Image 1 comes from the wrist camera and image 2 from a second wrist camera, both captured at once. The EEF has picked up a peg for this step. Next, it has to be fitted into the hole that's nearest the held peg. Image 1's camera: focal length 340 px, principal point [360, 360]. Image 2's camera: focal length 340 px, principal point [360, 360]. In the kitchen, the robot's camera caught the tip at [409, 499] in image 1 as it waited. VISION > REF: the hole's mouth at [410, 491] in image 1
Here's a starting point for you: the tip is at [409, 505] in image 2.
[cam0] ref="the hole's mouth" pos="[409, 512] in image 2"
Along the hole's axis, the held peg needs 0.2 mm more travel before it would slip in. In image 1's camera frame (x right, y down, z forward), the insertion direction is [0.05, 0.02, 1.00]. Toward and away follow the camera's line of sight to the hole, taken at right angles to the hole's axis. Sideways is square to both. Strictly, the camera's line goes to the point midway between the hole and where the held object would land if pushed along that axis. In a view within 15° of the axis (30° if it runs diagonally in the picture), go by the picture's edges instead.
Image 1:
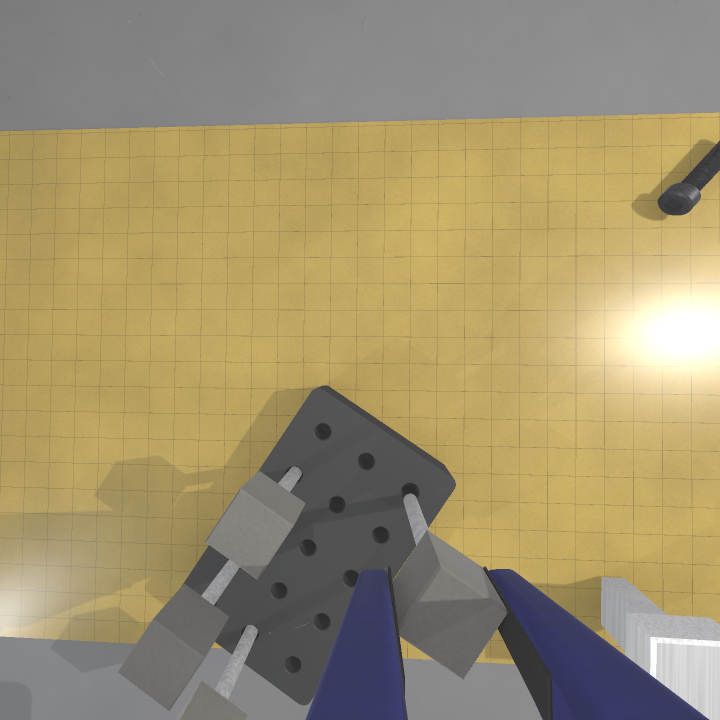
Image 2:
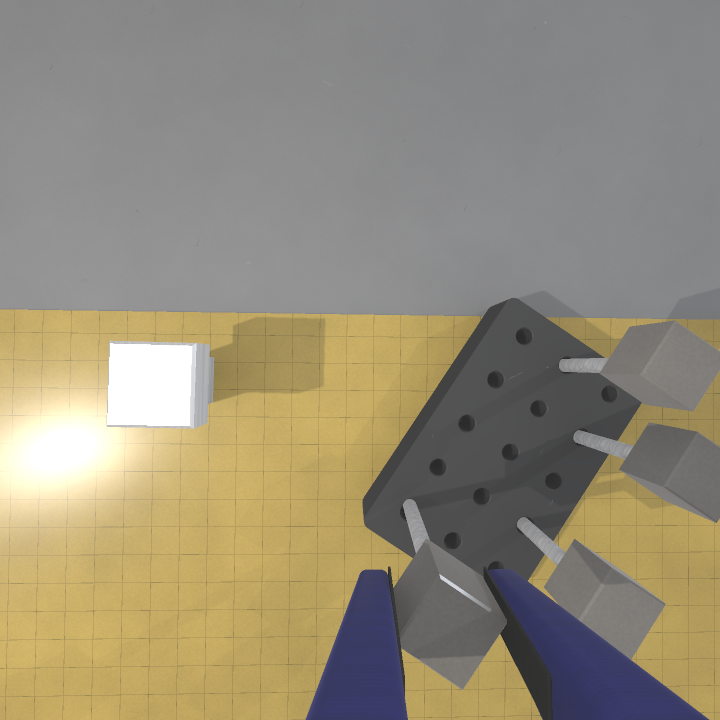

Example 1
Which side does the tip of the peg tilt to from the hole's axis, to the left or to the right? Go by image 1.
left
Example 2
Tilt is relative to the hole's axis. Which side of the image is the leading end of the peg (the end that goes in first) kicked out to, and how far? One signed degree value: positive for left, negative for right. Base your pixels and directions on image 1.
2°
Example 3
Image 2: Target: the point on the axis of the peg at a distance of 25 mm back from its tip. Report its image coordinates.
[420, 537]
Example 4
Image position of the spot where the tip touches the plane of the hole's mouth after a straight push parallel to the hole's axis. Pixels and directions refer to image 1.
[409, 499]
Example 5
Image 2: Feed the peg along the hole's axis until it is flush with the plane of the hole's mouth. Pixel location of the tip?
[409, 504]
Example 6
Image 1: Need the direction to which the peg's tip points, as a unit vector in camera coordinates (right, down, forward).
[0.01, 0.01, 1.00]
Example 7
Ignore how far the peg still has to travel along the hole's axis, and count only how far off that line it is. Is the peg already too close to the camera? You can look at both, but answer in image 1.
No
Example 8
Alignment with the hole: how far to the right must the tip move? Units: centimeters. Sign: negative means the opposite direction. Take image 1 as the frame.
+0.08
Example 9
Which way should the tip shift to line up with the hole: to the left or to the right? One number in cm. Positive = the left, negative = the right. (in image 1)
-0.08
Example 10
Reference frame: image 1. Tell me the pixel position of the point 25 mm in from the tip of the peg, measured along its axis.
[420, 531]
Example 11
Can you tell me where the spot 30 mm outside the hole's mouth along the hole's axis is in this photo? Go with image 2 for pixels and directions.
[426, 555]
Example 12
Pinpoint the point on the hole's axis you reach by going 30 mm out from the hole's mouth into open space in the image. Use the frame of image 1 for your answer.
[419, 529]
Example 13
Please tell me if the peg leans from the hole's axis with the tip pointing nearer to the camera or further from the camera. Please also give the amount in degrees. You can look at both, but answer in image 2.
1° further
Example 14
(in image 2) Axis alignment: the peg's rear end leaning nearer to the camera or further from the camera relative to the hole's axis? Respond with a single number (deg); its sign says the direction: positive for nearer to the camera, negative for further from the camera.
+1
